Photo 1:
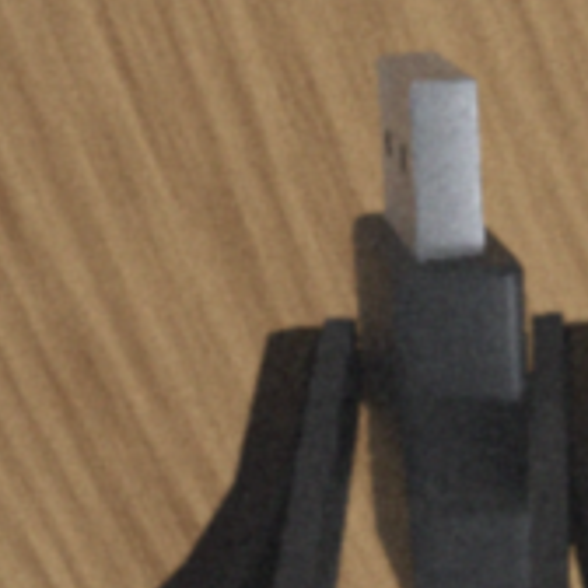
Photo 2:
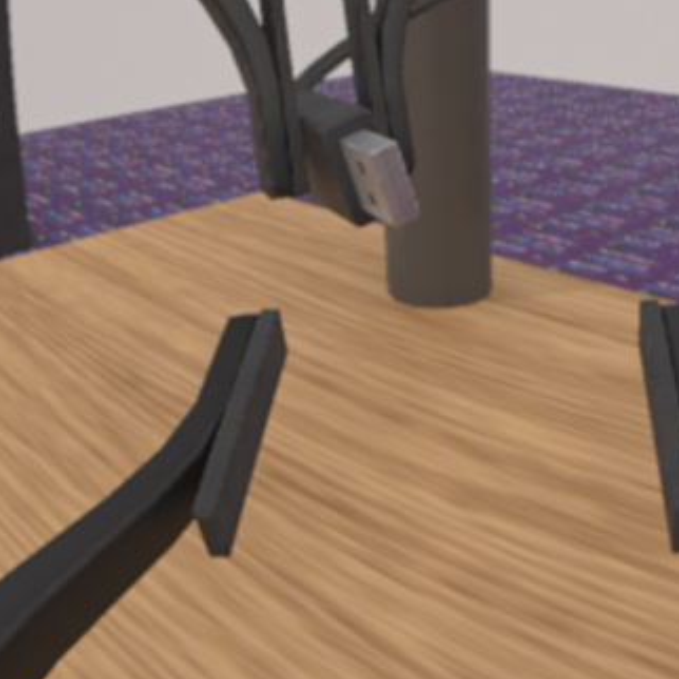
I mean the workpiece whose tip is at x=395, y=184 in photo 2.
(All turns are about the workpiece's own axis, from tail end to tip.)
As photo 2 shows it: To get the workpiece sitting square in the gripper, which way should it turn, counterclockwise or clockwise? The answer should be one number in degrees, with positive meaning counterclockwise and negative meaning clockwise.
-17
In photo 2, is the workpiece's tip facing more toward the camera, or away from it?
toward
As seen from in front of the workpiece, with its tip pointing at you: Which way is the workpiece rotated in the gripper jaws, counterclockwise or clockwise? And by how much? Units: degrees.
counterclockwise, 17 degrees
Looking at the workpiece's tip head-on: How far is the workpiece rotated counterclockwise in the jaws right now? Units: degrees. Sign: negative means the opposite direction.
17
